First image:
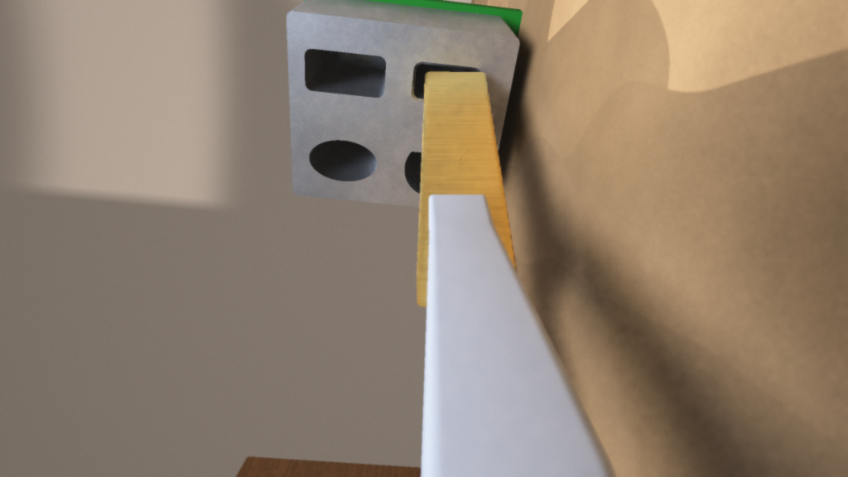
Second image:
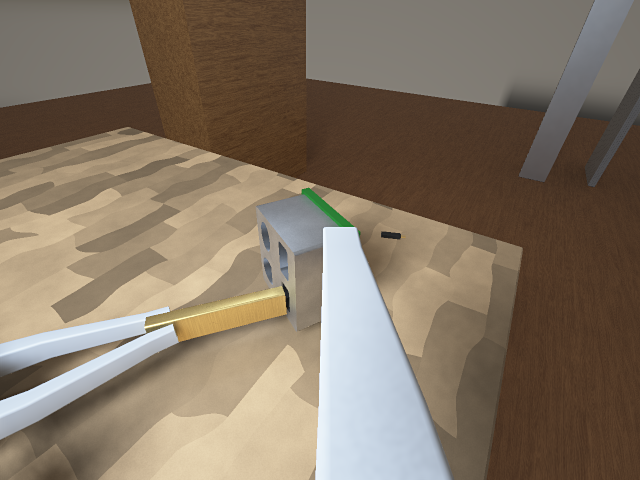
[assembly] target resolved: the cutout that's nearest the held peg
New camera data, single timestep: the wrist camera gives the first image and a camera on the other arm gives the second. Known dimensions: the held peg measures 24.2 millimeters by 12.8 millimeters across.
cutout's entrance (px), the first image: [446, 84]
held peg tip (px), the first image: [455, 87]
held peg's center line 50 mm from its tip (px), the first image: [458, 156]
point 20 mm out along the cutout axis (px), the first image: [448, 100]
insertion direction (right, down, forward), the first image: [0.00, -0.54, 0.84]
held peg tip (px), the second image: [284, 300]
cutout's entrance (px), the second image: [285, 296]
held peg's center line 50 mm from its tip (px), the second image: [225, 314]
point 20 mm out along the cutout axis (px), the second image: [264, 305]
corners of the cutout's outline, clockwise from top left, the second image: [281, 281], [288, 291], [289, 311], [282, 301]
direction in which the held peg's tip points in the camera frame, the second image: [0.94, -0.18, 0.29]
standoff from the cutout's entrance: 0.15 cm
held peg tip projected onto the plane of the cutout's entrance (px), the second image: [285, 299]
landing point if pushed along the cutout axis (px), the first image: [454, 86]

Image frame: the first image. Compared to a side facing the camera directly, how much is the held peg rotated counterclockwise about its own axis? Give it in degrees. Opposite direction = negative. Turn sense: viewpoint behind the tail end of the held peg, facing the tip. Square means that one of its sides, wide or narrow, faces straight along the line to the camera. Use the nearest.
-5

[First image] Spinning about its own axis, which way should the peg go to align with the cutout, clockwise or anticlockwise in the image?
It should go clockwise.

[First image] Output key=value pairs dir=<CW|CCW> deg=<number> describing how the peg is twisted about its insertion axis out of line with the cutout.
dir=CCW deg=6

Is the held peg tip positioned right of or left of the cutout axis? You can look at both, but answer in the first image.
right

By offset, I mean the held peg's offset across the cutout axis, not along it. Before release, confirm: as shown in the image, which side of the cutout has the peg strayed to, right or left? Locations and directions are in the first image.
Right

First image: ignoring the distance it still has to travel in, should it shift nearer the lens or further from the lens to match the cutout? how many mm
nearer the lens, 1.1 mm

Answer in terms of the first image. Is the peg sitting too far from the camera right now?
Yes

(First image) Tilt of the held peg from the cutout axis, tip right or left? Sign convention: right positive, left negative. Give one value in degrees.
3

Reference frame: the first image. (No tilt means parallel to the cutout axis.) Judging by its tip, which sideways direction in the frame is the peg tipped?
Right

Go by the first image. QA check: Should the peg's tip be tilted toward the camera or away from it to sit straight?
The tip should be tilted 10° away from the camera.

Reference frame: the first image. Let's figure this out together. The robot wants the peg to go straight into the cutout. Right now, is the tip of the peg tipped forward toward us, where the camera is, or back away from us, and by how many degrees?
Forward toward us, 10 degrees.

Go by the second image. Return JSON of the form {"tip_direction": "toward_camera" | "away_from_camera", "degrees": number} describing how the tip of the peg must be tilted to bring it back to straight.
{"tip_direction": "away_from_camera", "degrees": 7}

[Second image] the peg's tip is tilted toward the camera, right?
yes
